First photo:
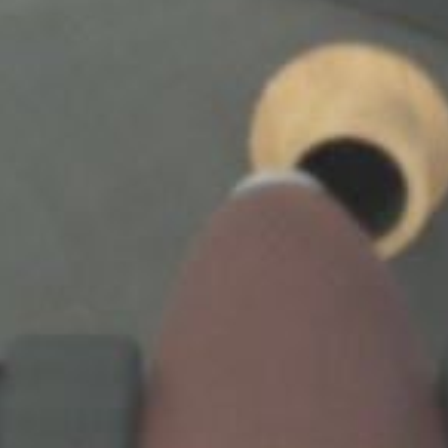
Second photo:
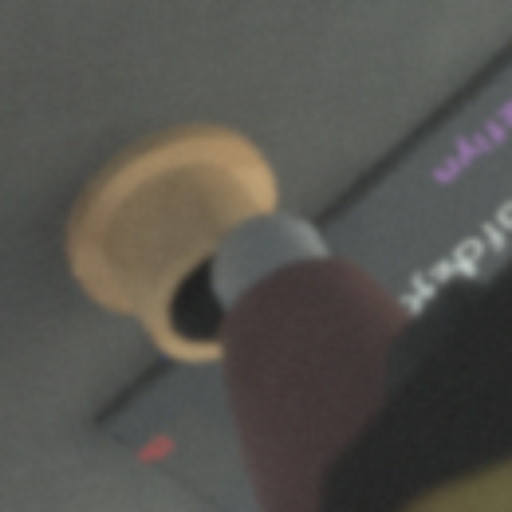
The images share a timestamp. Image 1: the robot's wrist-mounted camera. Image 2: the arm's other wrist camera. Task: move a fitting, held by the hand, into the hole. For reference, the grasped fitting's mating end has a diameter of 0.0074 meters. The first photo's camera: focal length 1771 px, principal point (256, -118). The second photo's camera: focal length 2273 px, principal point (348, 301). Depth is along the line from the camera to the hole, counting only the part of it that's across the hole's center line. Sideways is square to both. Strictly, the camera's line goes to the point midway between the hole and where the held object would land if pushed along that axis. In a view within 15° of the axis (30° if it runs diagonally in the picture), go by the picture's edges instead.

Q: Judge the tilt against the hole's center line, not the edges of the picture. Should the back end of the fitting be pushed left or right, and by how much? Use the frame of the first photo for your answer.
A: Left, 6.4°

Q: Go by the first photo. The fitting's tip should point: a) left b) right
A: b

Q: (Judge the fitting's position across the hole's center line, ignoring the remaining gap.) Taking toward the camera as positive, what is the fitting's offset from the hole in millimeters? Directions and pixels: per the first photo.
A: -1.6 mm

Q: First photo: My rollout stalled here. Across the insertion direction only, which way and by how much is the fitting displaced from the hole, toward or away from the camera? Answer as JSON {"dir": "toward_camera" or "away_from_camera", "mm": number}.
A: {"dir": "away_from_camera", "mm": 1.6}

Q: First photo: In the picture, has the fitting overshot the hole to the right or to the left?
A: It has overshot to the left.

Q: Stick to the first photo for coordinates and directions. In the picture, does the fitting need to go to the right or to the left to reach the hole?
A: It needs to go to the right.

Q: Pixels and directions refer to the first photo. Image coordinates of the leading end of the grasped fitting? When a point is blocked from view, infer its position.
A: (278, 209)

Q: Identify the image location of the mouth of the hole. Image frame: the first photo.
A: (347, 192)

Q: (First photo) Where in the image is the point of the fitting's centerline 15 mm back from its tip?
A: (284, 320)

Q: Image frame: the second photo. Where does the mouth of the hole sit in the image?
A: (225, 295)

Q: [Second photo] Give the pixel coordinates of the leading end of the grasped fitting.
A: (256, 245)

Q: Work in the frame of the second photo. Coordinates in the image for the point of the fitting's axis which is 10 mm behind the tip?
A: (317, 355)

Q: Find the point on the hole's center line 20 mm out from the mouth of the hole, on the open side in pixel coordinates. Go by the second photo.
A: (369, 498)

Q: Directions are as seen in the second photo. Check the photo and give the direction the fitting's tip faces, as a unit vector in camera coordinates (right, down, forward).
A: [-0.40, -0.69, 0.60]

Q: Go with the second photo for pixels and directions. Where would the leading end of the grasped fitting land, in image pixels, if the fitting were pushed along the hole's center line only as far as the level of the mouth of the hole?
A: (250, 237)

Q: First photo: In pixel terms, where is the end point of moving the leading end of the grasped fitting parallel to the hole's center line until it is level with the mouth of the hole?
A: (279, 203)

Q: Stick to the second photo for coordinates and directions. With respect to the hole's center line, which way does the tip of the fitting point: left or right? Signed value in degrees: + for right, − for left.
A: 5.9
